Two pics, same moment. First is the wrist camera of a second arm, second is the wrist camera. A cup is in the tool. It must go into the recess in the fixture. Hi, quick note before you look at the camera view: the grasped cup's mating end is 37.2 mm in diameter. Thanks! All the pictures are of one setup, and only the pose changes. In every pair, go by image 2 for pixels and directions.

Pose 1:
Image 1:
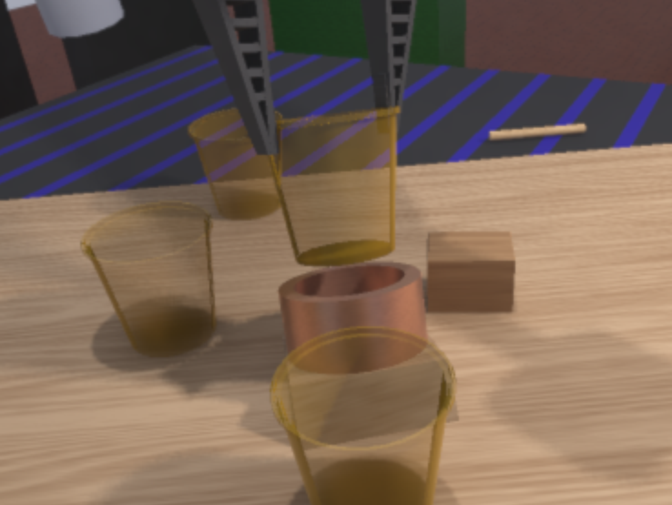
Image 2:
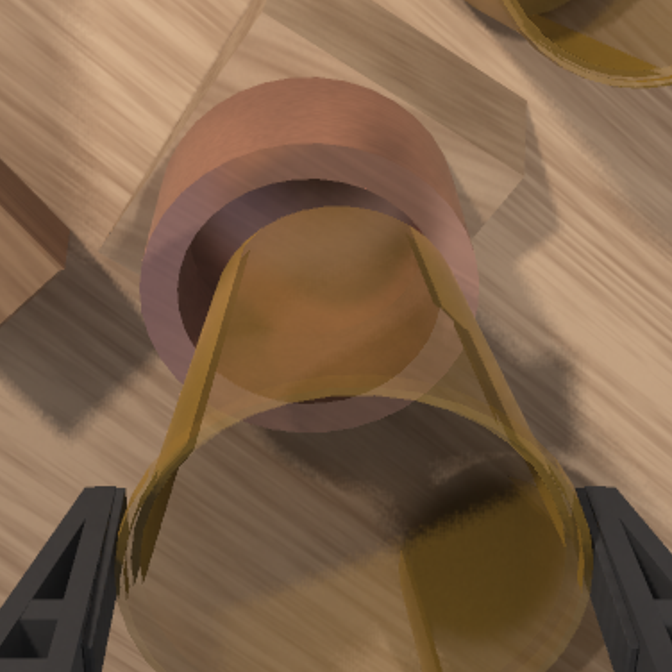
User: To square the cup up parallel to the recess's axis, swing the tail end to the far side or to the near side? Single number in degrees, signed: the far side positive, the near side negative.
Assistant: 0
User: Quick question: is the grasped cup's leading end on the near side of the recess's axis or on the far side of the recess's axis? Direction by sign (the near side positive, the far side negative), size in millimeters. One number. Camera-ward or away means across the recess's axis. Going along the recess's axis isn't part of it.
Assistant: 4
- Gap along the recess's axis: 12 mm

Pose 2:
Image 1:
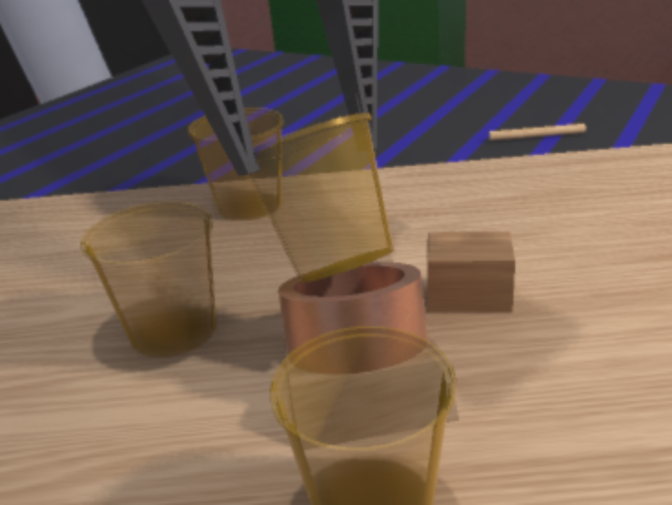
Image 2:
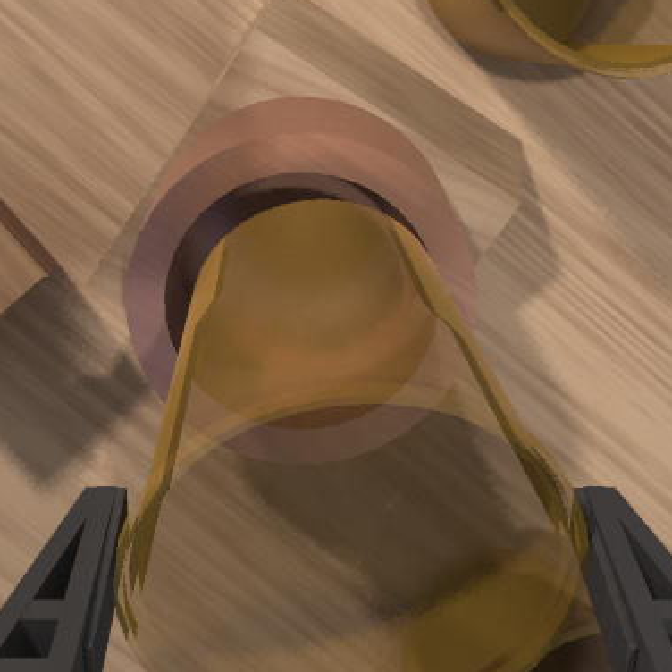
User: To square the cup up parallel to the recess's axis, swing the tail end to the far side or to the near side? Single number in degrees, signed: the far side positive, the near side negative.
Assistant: -13
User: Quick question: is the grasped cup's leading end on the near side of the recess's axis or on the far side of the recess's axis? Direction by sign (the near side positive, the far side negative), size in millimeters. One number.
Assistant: 2
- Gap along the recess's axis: 7 mm

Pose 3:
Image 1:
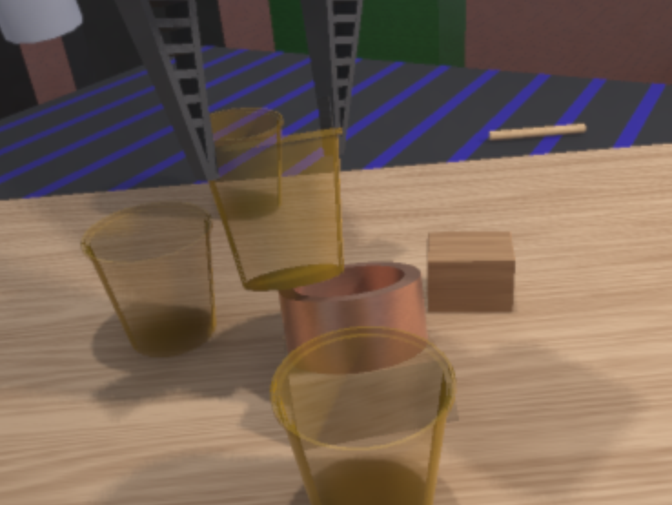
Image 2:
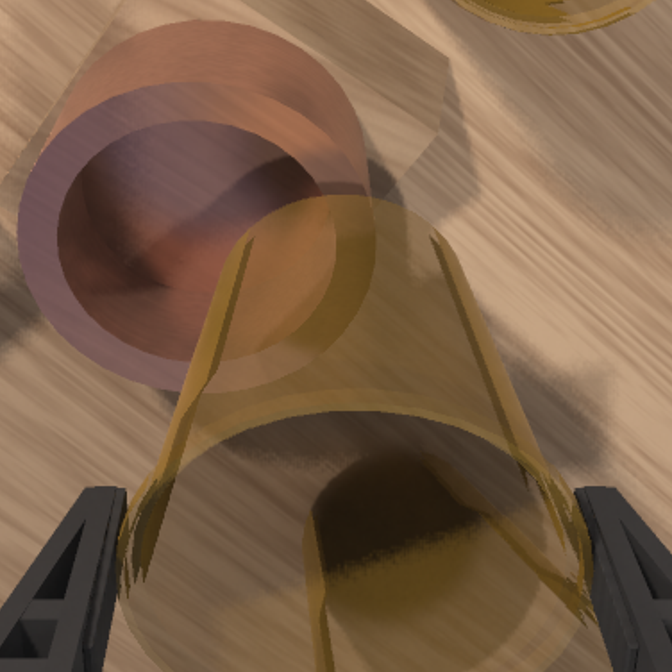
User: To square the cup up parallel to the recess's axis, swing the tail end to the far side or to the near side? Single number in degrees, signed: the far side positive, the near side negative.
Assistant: -3
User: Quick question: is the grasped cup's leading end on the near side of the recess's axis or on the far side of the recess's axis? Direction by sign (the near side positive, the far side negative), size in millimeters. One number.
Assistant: -4
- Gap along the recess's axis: 6 mm

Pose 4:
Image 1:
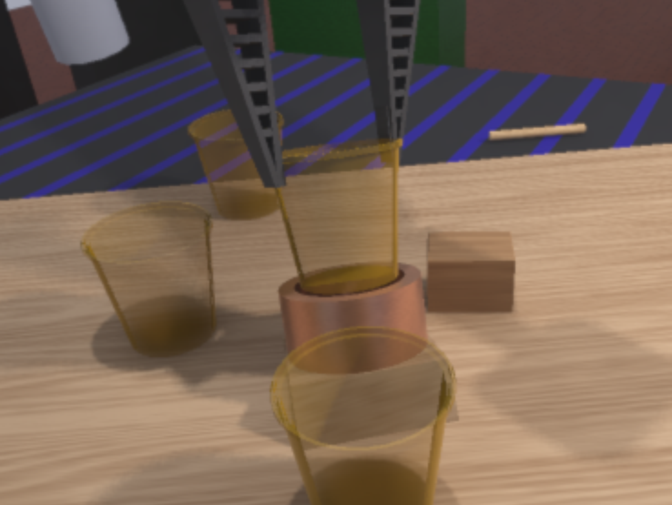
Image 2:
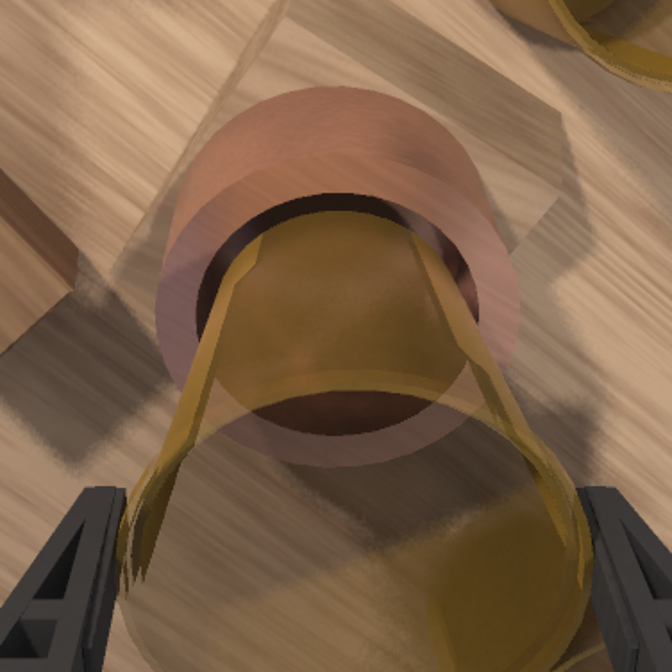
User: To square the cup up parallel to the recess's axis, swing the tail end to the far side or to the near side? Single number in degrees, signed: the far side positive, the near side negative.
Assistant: 0
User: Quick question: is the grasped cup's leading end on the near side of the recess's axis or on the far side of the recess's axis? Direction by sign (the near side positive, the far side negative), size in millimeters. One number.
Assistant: 0
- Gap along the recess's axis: 0 mm

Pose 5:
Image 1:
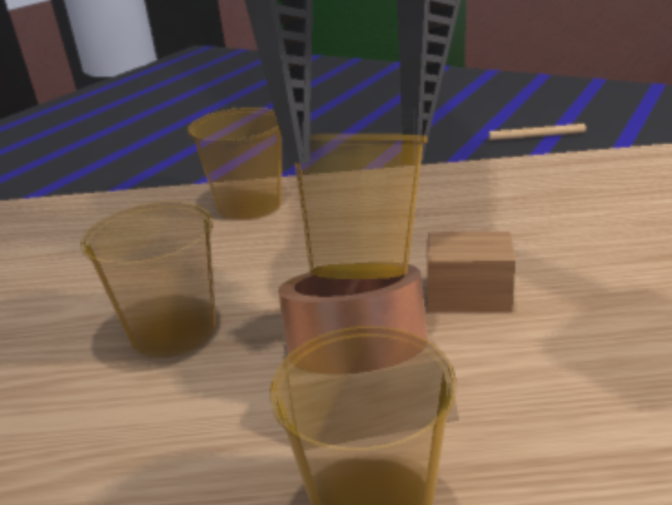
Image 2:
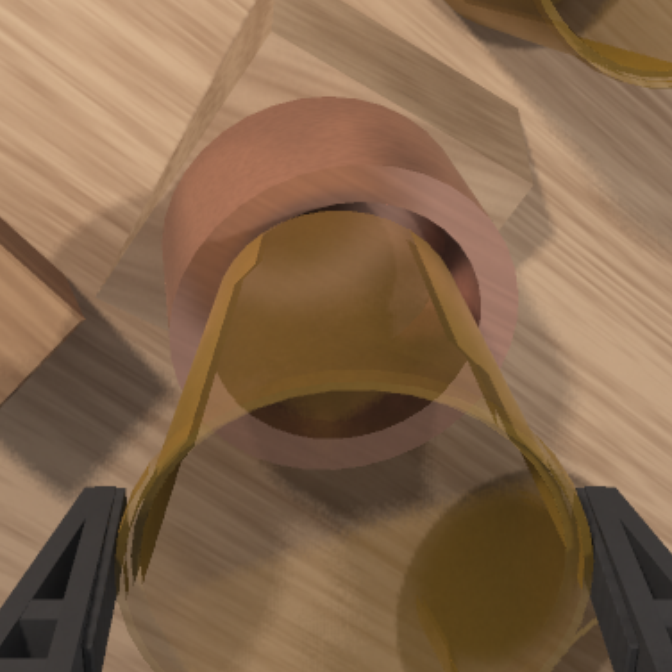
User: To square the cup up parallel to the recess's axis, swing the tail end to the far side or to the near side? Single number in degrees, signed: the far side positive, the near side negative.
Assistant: 3
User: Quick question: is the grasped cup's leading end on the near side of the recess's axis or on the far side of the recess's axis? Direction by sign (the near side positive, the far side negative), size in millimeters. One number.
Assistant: 4
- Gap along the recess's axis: 3 mm

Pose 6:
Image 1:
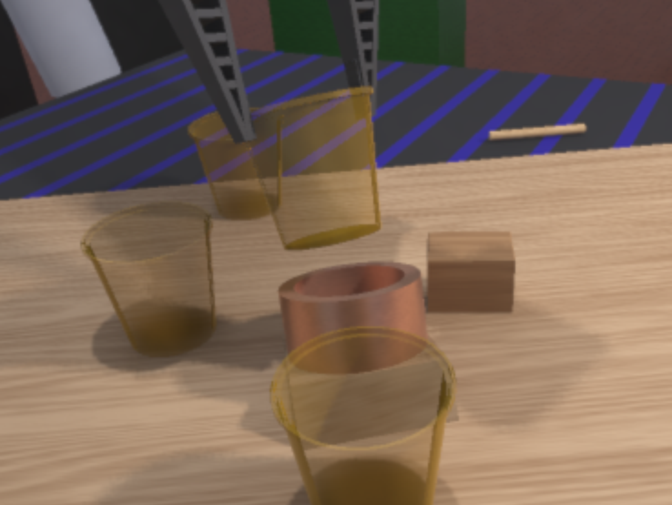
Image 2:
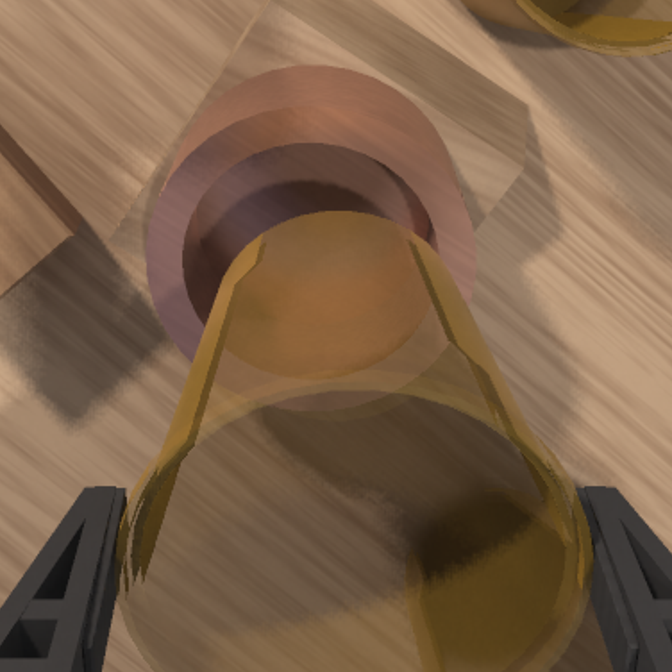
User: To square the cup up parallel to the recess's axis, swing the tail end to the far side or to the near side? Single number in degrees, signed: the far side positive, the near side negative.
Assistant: -6
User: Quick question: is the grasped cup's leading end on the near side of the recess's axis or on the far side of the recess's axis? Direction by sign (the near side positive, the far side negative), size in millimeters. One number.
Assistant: -1
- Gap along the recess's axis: 18 mm
